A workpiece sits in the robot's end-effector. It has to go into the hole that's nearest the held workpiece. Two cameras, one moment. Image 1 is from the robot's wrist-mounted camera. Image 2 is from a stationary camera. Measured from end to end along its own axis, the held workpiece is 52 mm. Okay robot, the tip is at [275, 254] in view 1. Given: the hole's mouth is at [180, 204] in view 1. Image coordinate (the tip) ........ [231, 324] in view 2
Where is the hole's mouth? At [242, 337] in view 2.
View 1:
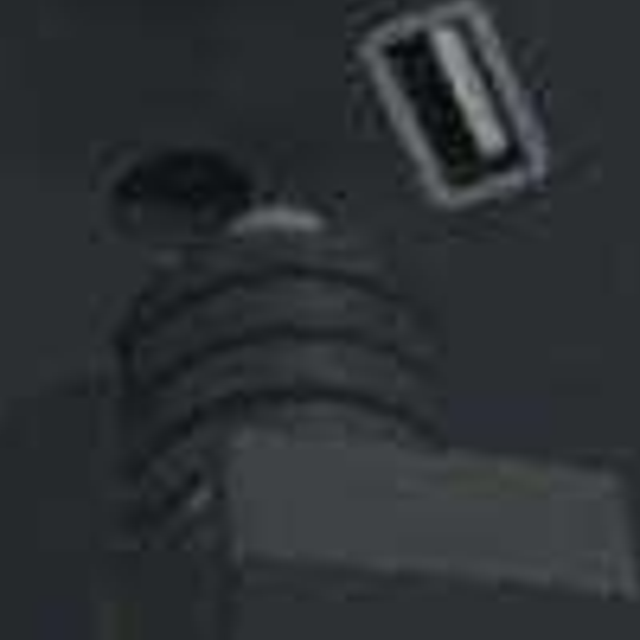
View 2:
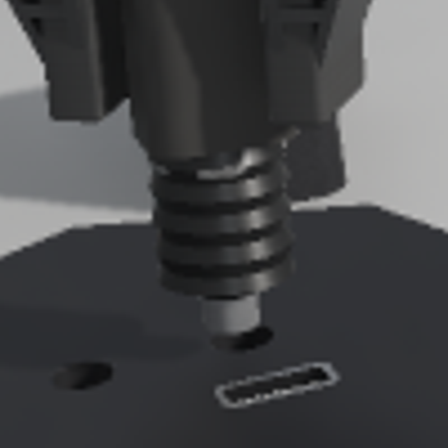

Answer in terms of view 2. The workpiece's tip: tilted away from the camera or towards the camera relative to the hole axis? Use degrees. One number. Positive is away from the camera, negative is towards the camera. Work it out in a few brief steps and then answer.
If it were straight, the workpiece would be seen about 66° from end-on
It's seen about 71° from end-on
Its tail end leans 71 - 66 = 5° away from the camera, so its tip points towards the camera
Answer: -5

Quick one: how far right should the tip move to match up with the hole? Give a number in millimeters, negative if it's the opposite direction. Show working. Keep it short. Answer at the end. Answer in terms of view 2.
Tip at [231, 324], hole at [242, 337]
Gap along the axis ≈ 3.8 mm
Pushed straight in, it lands at [235, 353]
Its miss has a component of 8.4 px left
Scale that way ≈ 8.46 px/mm
Offset = 8.4 / 8.46 = 1.0 mm
Answer: 1.0

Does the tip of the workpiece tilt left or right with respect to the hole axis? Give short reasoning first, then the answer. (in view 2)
Tip at [231, 324]
30 mm back along its center line: [209, 79]
If it were straight, that would be at [195, 87]
The difference has a component of 14.9 px right
At about 8.72 px/mm, that's 14.9 / 8.72 = 1.7 mm
Its tail end leans asin(1.7 / 30) = 3° that way, so its tip points left
Answer: Left

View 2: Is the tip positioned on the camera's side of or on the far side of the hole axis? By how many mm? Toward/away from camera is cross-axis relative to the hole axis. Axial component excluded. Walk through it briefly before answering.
View 2: tip at [231, 324], hole at [242, 337]
View 1: tip at [275, 254], hole at [180, 204]
Let g be the gap along the axis, d the offset away from view 2's camera, and s the offset to the right in view 2
s ≈ -1.0 mm
In view 2 it looks 1.7 mm out along the axis: 0.91 g + 0.4 d = 1.7
In view 1 it looks 4.4 mm across the axis (right is positive): -1.0 d - 0.05 s = 4.4
Solving: g = 3.8 mm, d = -4.4 mm
Answer: Camera's side, 4.4 mm

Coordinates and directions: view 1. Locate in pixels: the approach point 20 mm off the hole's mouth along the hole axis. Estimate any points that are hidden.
[226, 514]

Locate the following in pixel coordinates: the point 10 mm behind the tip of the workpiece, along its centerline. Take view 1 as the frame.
[285, 400]

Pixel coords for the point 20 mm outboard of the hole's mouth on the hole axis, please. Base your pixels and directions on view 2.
[218, 182]

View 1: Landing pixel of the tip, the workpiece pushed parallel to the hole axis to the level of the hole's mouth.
[265, 201]

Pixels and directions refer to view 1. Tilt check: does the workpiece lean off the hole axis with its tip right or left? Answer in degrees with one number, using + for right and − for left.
4

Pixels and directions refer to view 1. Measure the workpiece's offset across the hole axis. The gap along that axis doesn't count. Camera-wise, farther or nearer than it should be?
Farther

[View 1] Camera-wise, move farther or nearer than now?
Nearer

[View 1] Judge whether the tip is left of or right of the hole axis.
Right

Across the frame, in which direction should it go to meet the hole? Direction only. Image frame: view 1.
left
